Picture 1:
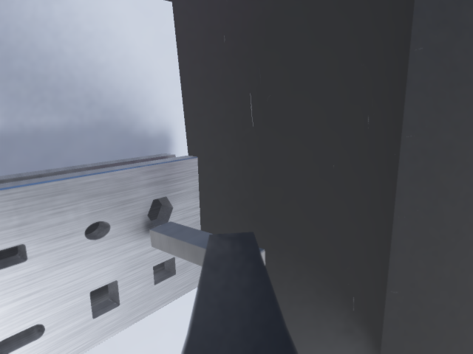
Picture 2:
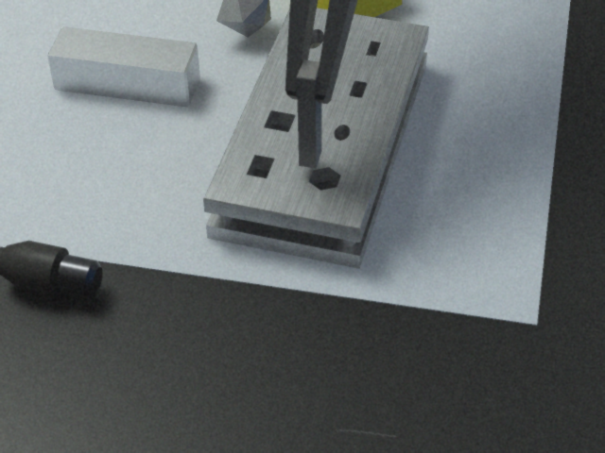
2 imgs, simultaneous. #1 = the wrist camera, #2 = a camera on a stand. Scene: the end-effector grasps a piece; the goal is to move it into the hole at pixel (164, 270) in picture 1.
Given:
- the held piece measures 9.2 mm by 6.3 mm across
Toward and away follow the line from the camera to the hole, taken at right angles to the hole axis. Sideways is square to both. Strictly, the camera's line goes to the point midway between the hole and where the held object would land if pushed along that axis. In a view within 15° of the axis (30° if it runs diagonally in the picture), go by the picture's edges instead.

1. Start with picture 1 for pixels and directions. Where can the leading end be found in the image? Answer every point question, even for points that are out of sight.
(160, 233)
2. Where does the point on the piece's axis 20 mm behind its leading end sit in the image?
(200, 247)
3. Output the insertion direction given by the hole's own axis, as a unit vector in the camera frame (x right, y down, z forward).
[-0.78, -0.11, 0.62]
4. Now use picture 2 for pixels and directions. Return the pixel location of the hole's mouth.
(260, 166)
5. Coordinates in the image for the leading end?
(310, 158)
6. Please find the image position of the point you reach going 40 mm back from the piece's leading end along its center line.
(309, 73)
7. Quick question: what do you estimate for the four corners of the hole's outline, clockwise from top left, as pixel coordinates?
(254, 154), (275, 158), (266, 178), (246, 174)
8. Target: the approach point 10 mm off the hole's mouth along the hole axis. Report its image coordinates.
(259, 146)
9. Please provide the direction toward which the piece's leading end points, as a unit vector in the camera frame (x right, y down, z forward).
[0.02, 0.67, 0.74]
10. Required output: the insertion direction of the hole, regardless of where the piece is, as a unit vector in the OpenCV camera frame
[0.02, 0.67, 0.74]
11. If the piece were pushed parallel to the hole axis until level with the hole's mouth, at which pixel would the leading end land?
(310, 167)
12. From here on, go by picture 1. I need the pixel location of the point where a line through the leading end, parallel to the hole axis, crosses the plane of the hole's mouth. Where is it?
(153, 230)
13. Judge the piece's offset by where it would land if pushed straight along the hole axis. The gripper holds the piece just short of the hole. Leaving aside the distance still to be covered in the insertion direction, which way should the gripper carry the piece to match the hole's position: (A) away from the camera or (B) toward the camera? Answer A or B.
A
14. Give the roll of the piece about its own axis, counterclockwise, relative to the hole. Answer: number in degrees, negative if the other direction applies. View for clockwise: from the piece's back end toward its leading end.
+3
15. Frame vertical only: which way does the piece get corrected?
Toward the bottom
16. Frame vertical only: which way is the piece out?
Toward the top
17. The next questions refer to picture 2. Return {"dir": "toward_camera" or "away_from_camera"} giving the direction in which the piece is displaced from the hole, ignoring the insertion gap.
{"dir": "toward_camera"}
